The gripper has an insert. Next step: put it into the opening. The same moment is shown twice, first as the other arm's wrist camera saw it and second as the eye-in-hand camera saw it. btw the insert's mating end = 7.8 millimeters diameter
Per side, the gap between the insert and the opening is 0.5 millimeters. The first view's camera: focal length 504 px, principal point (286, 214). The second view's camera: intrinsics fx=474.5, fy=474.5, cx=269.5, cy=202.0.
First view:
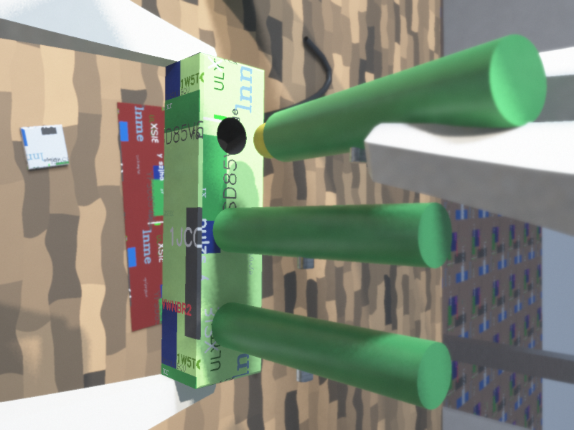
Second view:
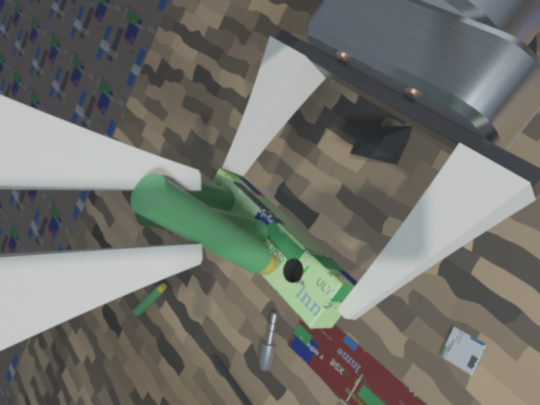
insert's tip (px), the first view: (268, 140)
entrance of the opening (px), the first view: (232, 136)
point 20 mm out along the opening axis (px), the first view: (290, 124)
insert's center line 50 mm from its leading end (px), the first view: (442, 98)
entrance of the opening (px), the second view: (293, 270)
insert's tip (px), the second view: (267, 264)
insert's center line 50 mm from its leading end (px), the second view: (178, 211)
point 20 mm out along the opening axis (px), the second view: (259, 265)
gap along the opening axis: 13 mm
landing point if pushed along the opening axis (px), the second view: (288, 267)
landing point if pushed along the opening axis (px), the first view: (233, 146)

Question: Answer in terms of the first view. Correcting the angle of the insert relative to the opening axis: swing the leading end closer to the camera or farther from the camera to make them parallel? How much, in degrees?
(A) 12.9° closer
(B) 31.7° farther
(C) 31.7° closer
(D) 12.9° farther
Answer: A

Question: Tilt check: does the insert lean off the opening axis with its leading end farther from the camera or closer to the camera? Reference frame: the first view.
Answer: farther

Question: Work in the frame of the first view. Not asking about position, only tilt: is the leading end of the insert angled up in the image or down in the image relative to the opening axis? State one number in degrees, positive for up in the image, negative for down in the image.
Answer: -2.1

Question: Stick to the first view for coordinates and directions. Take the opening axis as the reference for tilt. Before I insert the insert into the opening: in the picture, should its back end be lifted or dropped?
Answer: Dropped

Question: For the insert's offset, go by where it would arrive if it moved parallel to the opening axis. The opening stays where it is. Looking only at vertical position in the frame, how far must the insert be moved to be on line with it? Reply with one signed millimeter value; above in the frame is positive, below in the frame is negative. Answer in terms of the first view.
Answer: +3 mm

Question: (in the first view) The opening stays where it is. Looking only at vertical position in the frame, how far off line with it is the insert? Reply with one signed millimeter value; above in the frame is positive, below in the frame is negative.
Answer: -3 mm

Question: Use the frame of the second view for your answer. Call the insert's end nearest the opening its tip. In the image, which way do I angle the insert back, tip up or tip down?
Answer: Tip up

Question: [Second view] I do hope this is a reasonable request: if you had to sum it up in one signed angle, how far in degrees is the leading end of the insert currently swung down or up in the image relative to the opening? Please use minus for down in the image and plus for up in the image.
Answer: -11.7°
